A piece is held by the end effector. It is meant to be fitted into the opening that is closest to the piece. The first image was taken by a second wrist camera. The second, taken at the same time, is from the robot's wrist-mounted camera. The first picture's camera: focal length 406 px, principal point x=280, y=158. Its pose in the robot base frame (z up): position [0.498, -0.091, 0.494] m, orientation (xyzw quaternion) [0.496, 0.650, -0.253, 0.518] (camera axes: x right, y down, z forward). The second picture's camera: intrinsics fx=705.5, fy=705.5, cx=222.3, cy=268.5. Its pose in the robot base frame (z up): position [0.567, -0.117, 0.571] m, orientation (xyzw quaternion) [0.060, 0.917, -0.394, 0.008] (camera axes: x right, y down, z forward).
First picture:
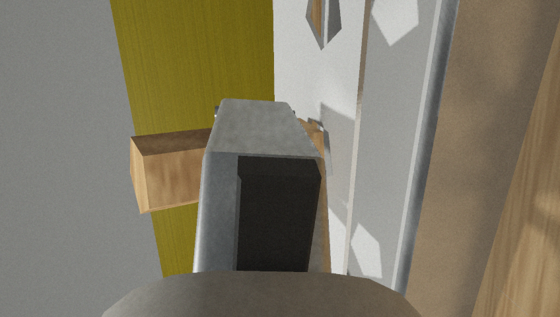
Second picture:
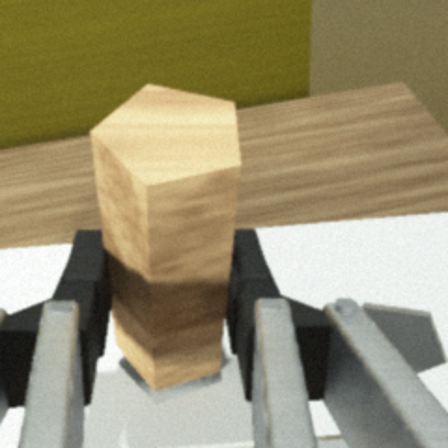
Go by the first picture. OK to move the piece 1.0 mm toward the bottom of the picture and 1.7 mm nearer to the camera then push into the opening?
Not yet. Tilt the piece's tail end 9.9° further from the camera, pivoting on its tip. Then make that move, and slide it straight in.
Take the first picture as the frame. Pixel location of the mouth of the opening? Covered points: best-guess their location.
x=317, y=150
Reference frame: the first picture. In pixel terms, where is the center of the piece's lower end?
x=307, y=150
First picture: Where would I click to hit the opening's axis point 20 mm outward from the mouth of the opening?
x=278, y=158
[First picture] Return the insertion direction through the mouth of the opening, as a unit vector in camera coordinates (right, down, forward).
[0.92, -0.18, 0.34]
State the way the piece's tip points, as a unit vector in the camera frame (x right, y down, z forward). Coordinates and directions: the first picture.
[0.86, -0.14, 0.49]
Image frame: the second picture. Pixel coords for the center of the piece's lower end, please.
x=172, y=343
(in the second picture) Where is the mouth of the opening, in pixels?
x=174, y=358
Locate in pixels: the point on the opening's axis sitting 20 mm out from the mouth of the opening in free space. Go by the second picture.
x=166, y=311
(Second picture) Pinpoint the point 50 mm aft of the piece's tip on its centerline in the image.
x=172, y=227
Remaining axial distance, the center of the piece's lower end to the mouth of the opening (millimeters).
4.1 mm
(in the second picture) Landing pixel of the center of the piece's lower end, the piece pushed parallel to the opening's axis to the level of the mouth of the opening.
x=174, y=352
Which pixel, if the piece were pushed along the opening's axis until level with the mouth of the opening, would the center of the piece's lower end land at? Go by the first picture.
x=315, y=148
